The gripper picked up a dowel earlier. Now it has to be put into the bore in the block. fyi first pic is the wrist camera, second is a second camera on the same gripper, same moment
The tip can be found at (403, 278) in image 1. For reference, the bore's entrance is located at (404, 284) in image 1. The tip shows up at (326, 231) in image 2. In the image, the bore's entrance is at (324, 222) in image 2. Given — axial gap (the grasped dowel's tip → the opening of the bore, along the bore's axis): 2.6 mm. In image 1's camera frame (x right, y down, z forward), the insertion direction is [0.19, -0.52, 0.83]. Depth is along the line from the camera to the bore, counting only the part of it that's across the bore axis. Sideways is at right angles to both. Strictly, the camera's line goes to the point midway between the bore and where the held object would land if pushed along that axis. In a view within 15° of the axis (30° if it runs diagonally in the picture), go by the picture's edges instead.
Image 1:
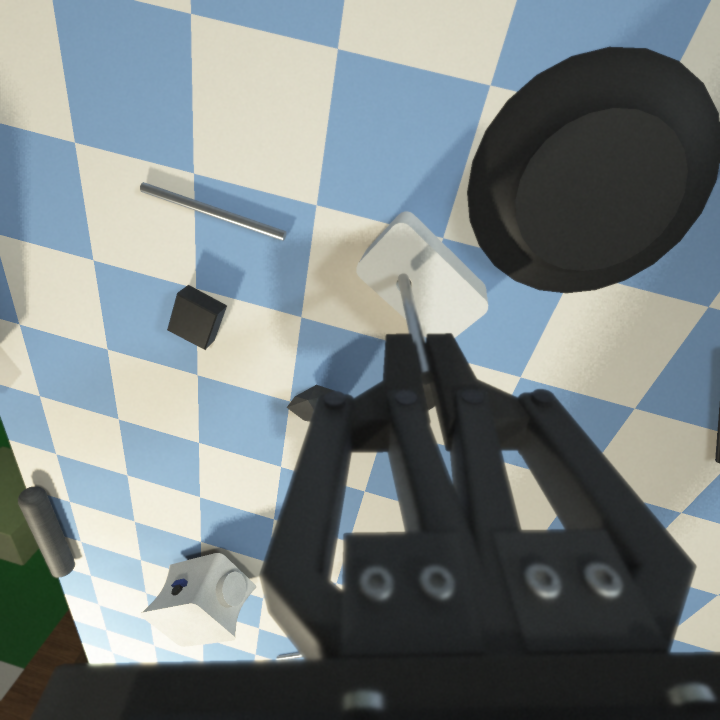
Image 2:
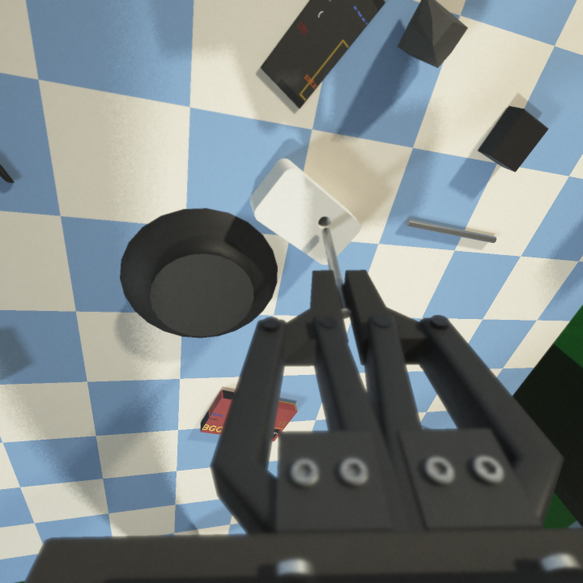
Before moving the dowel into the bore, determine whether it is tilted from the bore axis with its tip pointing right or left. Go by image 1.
left
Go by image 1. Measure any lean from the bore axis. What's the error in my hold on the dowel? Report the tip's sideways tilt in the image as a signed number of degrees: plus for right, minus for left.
-12°
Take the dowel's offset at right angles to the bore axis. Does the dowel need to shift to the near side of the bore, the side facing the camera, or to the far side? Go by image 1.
far
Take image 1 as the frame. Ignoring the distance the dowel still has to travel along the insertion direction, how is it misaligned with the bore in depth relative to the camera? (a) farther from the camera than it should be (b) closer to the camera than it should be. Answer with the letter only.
b
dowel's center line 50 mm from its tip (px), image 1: (420, 352)
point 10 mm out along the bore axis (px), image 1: (401, 295)
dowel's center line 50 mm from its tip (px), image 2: (339, 292)
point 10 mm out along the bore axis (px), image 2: (330, 231)
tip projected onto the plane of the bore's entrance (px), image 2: (324, 229)
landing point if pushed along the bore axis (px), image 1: (404, 275)
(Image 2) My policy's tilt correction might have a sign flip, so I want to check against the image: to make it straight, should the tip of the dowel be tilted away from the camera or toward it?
The tip should be tilted toward the camera.
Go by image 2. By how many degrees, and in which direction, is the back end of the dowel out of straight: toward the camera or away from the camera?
8°, toward the camera
